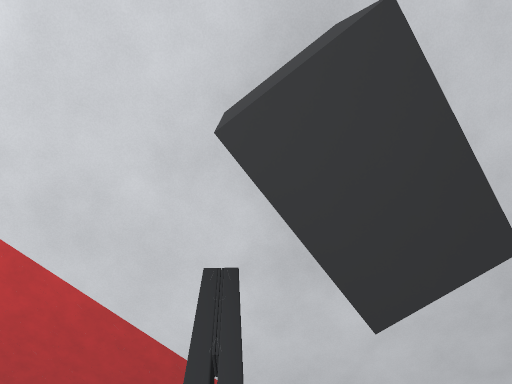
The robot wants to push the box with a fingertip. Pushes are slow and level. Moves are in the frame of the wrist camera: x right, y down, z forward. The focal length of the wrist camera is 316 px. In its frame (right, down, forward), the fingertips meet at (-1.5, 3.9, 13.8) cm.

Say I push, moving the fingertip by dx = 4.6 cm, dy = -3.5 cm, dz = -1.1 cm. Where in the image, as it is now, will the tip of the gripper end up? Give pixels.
(333, 201)

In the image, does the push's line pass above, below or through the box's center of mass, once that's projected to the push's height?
Through it

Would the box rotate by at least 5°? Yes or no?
No

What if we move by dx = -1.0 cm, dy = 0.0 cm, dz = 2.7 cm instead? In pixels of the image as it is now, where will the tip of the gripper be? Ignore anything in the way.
(207, 266)

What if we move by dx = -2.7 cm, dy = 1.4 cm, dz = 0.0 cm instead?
(159, 312)

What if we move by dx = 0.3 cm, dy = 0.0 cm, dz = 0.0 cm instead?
(229, 280)

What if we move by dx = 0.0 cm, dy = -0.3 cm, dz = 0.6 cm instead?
(223, 270)

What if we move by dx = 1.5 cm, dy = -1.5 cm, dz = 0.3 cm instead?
(255, 244)

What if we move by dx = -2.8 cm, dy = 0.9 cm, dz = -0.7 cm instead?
(152, 305)

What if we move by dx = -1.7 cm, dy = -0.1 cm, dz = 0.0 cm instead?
(182, 278)
